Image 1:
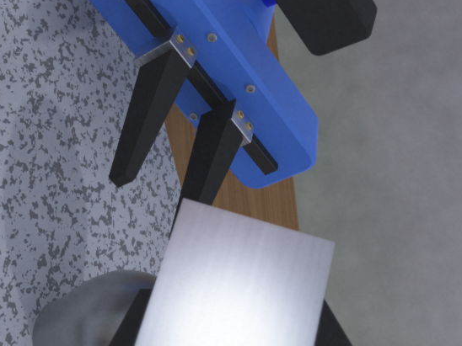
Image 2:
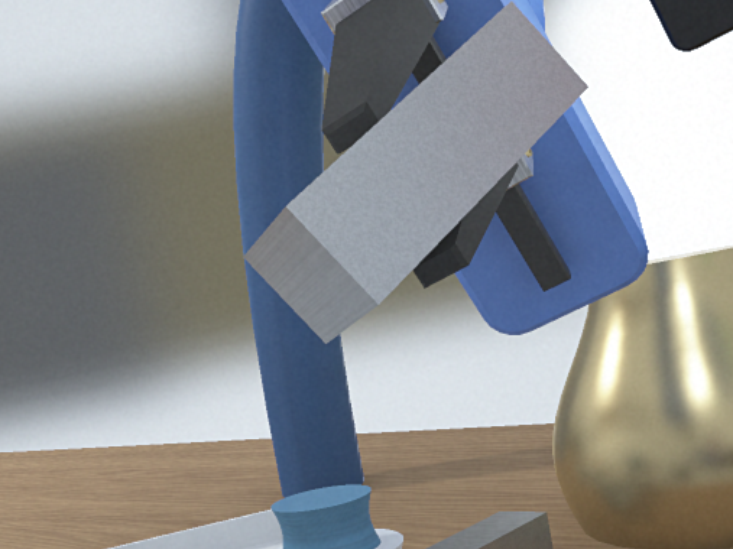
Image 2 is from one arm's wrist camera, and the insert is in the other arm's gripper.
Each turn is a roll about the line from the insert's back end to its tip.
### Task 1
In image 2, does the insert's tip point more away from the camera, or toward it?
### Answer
toward

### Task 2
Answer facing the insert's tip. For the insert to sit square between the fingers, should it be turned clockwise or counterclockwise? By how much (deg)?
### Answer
clockwise, 16°

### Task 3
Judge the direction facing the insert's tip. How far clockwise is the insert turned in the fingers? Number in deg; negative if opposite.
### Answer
-16

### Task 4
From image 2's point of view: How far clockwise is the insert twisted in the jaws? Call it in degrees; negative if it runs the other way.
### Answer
-16

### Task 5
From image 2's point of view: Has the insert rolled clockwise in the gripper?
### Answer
no
